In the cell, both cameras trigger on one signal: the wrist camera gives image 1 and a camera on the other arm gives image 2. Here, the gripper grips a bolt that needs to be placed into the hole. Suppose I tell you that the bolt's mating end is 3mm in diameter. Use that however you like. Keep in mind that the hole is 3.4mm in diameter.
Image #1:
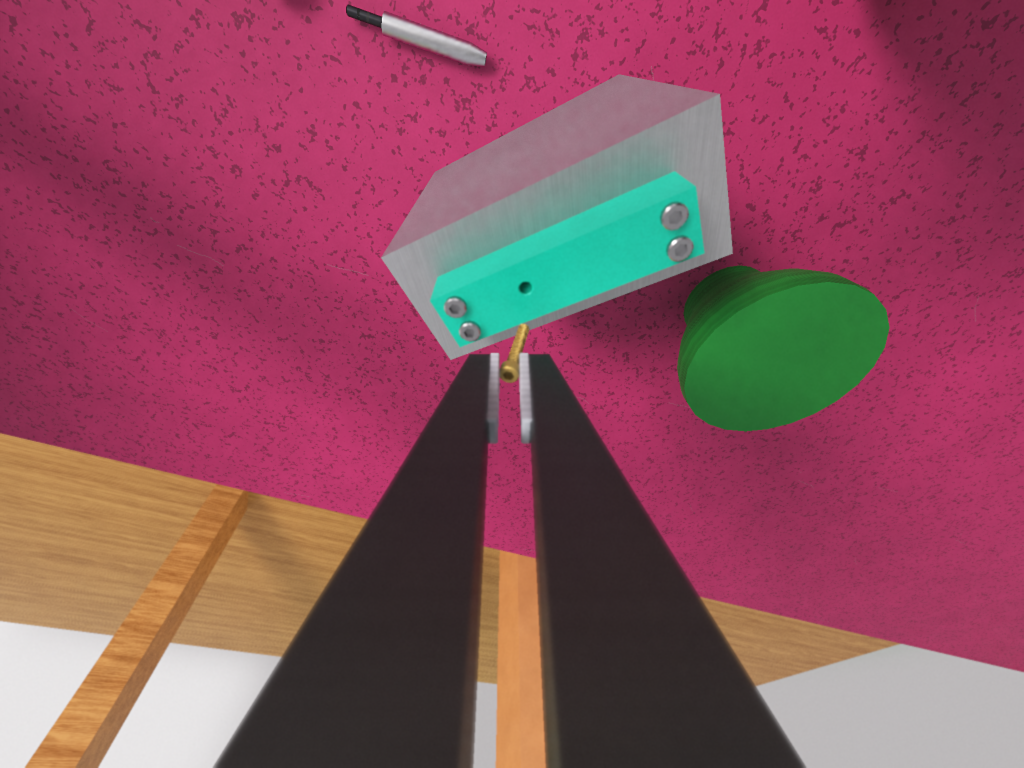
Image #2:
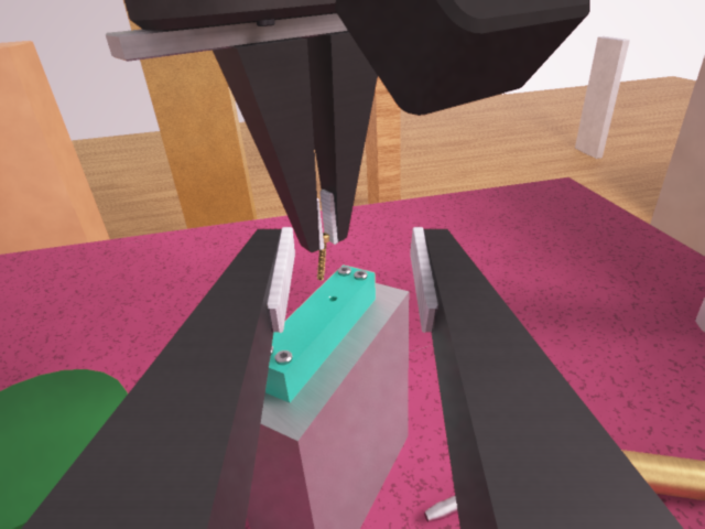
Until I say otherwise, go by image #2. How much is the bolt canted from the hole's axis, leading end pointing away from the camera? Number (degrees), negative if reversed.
-6

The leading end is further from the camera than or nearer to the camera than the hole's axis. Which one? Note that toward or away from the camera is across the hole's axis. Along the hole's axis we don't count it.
Further

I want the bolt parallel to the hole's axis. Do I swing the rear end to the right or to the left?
Left

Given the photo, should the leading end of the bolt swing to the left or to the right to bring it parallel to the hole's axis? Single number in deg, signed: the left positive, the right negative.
-10
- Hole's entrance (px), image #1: (525, 288)
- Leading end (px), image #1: (523, 328)
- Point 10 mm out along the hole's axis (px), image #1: (527, 307)
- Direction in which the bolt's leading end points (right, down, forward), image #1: [0.20, -0.64, 0.74]
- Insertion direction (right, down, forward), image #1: [0.00, -0.65, 0.76]
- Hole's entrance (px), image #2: (332, 298)
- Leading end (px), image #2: (320, 278)
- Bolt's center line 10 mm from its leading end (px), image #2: (322, 257)
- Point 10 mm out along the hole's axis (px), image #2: (330, 278)
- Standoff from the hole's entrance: 5.1 mm
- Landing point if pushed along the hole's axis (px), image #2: (321, 288)
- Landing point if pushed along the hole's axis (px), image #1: (523, 318)

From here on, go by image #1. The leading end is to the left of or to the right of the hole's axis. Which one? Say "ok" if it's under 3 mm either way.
ok

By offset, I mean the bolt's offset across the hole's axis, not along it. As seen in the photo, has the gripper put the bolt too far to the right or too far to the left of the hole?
It has put it too far to the left.
